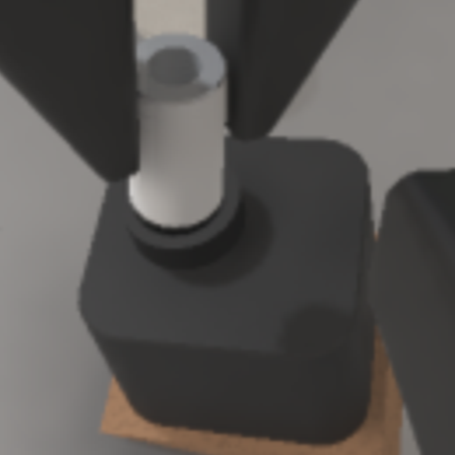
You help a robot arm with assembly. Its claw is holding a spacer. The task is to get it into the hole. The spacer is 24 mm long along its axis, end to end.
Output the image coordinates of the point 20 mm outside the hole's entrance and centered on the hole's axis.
(152, 117)

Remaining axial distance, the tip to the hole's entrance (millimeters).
17 mm

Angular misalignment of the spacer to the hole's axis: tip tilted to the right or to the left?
left

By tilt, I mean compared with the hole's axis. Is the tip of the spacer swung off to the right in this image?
No.

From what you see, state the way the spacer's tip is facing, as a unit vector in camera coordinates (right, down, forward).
[0.06, 0.68, 0.73]

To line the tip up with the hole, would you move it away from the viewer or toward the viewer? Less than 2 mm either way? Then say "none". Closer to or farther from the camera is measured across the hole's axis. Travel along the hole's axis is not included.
away

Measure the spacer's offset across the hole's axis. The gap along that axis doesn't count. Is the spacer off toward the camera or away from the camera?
toward the camera

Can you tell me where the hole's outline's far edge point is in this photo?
(169, 165)

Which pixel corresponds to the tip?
(175, 189)

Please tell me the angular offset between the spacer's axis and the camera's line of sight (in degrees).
39

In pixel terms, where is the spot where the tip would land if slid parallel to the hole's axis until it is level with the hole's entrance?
(197, 254)

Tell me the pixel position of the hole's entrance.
(179, 196)

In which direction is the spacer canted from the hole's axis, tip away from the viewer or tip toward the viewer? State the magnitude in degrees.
1° toward
